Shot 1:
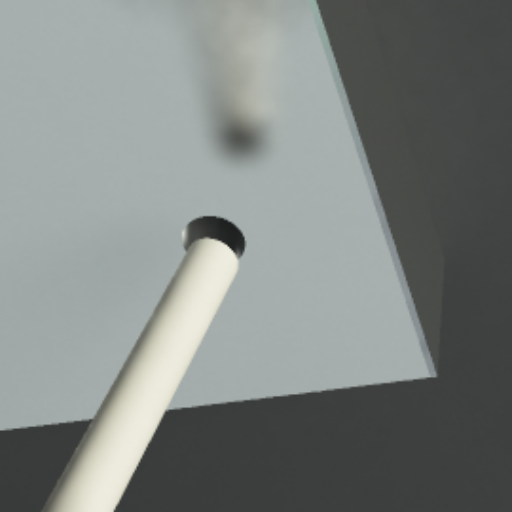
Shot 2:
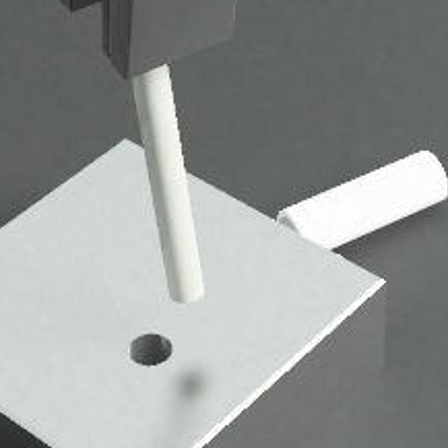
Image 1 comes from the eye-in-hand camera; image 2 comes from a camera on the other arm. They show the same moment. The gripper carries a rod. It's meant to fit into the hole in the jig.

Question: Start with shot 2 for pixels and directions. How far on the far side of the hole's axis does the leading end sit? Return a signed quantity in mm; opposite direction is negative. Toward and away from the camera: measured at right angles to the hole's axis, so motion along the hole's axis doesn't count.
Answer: 1.3
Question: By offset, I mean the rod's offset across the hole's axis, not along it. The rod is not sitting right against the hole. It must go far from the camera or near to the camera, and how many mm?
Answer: Near to the camera, by 1.3 mm.
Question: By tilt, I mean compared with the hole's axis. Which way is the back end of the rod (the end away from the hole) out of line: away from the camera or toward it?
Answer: Away from the camera
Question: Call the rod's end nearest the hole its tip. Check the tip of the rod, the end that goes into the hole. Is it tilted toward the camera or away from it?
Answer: Toward the camera
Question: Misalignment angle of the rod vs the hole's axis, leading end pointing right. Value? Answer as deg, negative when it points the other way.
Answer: 5
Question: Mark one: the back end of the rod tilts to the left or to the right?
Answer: left
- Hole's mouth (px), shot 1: (213, 241)
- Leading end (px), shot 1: (213, 259)
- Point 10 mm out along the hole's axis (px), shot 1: (197, 310)
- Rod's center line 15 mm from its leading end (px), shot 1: (154, 369)
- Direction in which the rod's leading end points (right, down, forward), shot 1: [0.32, -0.47, 0.82]
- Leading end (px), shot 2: (186, 292)
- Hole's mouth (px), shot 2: (150, 349)
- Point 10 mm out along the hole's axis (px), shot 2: (146, 299)
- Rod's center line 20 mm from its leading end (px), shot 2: (166, 170)
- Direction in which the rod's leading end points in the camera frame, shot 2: [0.13, 0.87, 0.48]
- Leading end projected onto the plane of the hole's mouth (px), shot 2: (189, 339)
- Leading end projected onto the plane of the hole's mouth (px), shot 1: (227, 196)
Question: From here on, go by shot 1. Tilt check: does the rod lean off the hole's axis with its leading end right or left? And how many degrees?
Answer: 11 degrees right
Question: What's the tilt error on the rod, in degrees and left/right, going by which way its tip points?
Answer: 11° right
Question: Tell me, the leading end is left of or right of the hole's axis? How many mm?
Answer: 0.4 mm right
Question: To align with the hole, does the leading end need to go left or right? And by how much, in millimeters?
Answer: 0.4 mm left
